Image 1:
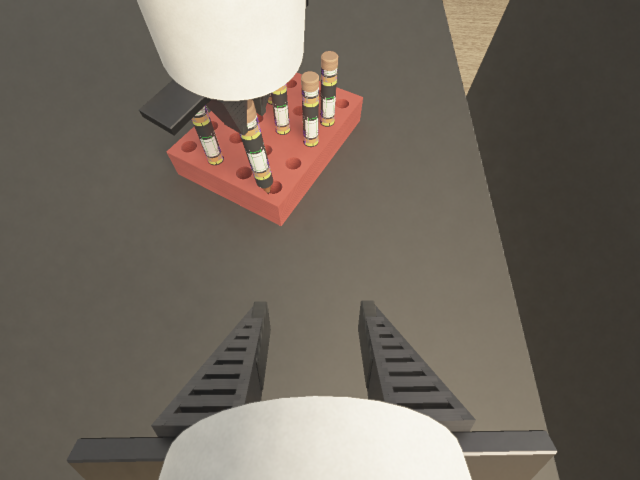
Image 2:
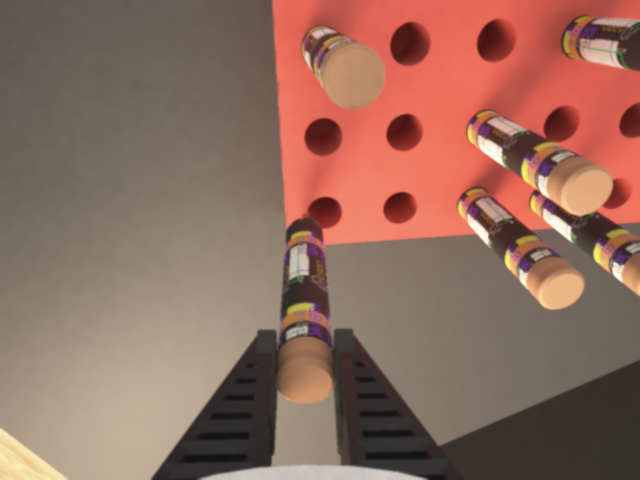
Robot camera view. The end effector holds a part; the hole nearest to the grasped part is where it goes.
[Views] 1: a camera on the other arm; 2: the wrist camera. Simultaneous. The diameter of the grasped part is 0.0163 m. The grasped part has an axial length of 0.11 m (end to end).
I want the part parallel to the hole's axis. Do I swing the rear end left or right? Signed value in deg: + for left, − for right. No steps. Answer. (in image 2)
-4
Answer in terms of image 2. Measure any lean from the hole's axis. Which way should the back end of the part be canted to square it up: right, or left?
It should be canted right.
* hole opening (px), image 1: (273, 187)
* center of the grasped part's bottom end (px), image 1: (268, 193)
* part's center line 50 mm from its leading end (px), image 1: (258, 160)
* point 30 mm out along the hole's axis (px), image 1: (270, 166)
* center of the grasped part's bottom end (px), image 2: (304, 214)
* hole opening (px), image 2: (324, 213)
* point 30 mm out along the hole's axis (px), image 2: (333, 242)
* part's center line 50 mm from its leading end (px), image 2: (304, 269)
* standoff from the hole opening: 0.2 mm
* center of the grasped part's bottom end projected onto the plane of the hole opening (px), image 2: (304, 214)
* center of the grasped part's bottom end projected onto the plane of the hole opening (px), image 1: (268, 193)
